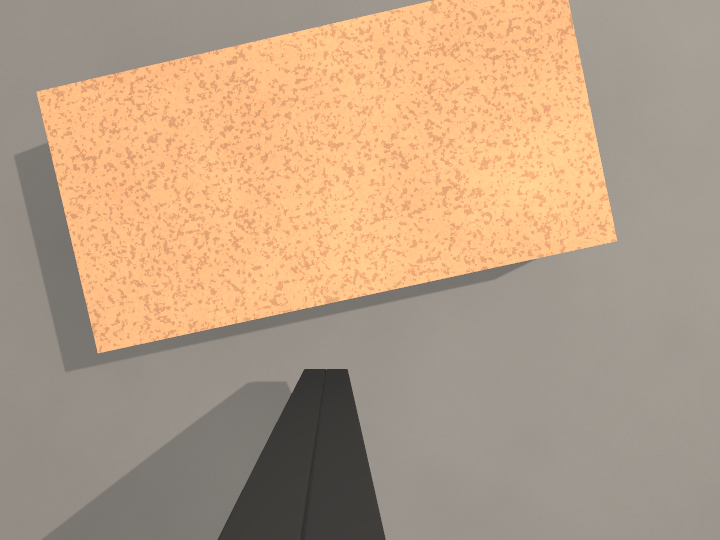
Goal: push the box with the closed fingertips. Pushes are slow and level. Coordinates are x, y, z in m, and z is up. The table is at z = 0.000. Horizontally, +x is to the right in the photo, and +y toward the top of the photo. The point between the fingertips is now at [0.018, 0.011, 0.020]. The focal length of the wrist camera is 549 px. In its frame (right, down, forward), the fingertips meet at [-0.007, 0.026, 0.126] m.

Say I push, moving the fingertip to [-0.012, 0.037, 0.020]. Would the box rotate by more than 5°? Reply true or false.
true

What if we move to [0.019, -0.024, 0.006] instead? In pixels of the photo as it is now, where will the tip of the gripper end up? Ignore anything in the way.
[336, 505]
